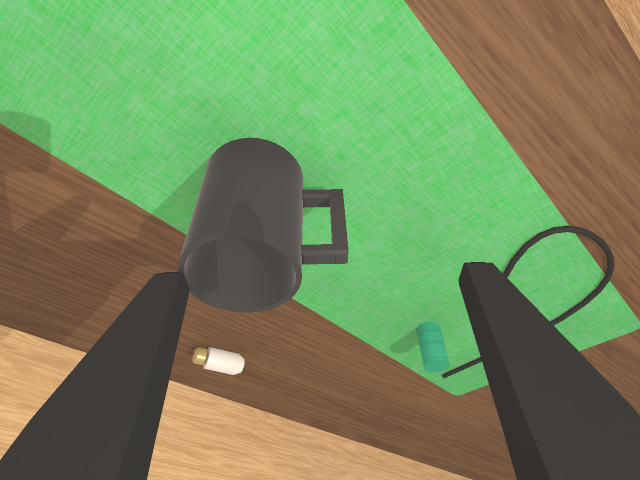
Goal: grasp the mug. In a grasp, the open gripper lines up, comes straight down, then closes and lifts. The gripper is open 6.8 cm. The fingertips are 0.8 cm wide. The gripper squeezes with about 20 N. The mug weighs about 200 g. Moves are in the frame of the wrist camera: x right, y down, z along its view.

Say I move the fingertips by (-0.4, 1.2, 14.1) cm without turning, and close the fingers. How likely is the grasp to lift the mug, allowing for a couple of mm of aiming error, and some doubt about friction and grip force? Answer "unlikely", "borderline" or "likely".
borderline
